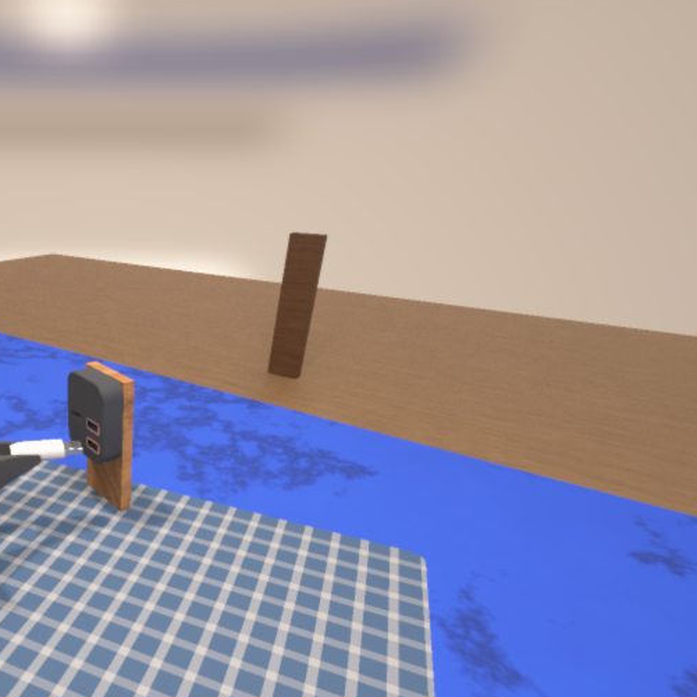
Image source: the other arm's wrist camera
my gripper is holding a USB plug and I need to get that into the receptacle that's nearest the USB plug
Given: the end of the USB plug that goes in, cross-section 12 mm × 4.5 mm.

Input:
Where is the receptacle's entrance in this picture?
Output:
(93, 445)
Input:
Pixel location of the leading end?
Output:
(81, 447)
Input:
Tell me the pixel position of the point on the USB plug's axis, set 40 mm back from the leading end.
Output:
(18, 452)
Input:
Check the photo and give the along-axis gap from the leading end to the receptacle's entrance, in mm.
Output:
8.9 mm
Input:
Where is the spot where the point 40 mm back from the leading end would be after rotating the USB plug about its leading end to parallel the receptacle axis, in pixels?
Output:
(24, 463)
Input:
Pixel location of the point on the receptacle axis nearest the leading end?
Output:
(81, 448)
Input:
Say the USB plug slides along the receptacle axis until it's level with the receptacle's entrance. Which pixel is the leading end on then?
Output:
(93, 443)
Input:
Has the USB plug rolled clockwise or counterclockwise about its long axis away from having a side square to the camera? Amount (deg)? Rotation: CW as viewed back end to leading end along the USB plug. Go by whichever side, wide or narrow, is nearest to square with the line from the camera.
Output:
Can't tell exactly from this view: probably between 52° clockwise and 17° clockwise. I'd look again from closer, or from another side.
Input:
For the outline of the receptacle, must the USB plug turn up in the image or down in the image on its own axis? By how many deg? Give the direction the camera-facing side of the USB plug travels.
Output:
Hard to tell from this view: probably between 19° up and 16° down. A closer look or another angle would help.
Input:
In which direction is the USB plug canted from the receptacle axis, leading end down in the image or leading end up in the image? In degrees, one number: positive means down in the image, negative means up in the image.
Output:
+11
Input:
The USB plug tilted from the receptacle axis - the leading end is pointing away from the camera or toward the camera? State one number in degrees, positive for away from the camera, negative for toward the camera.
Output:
-18
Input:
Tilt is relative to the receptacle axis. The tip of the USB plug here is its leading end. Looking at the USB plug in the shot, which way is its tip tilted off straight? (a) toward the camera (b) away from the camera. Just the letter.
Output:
a
